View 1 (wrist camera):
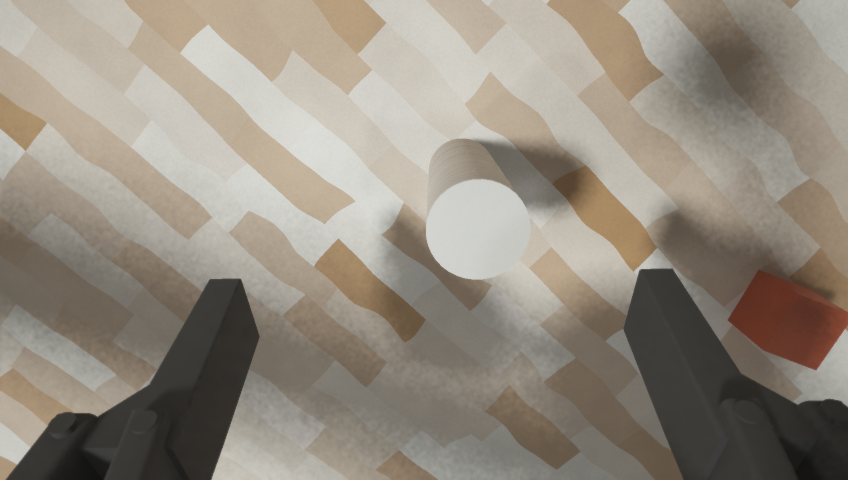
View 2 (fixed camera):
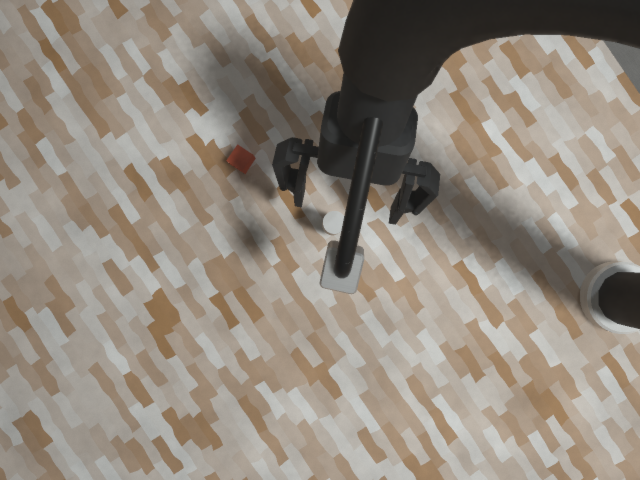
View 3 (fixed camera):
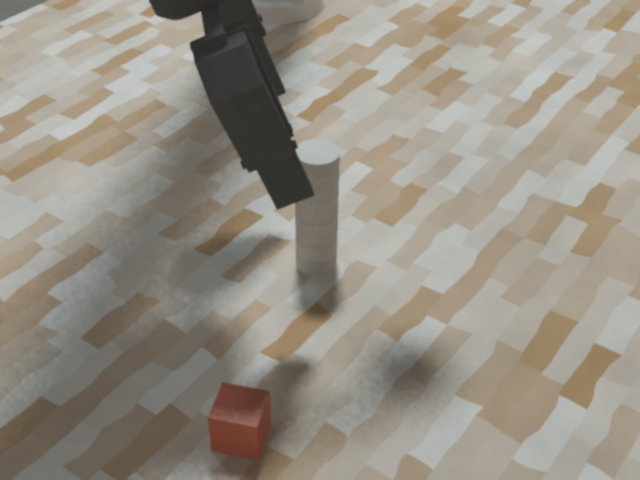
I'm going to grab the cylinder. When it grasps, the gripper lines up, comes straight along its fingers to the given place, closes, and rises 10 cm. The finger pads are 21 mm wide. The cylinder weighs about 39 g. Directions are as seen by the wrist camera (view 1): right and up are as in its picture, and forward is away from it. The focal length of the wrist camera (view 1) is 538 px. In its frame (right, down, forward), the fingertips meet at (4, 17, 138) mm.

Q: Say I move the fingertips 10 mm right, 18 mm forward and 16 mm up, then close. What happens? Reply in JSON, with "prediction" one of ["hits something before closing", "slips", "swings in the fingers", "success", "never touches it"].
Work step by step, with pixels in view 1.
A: Open fingertips: (305, 246) and (641, 237)
Their height above the table: 61 mm
Way in: clear.
The fingers overlap it by 21 mm from their tips.
Width at the pads: 25 mm
Once gripped, the pads press on it head-on.
Weight: about 39 g
Center of mass: (467, 194)
The pads can hold that.
Answer: {"prediction": "success"}

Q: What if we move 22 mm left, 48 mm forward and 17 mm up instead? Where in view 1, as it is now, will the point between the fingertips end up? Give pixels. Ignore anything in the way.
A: (369, 238)

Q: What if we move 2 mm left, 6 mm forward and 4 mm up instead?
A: (432, 288)

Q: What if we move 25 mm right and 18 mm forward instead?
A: (525, 297)

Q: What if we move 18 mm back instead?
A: (441, 315)

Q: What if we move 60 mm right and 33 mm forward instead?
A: (625, 292)

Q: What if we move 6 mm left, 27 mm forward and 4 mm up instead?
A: (417, 282)

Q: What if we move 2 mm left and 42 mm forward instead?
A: (431, 289)
